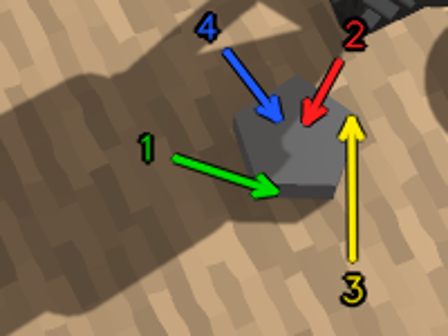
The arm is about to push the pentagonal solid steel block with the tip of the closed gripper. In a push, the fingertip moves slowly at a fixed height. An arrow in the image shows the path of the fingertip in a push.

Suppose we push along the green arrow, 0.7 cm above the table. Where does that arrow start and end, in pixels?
From [175, 158] to [274, 191]

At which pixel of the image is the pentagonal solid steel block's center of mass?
[295, 141]

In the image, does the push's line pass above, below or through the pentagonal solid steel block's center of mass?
Below it

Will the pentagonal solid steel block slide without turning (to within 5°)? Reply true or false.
false
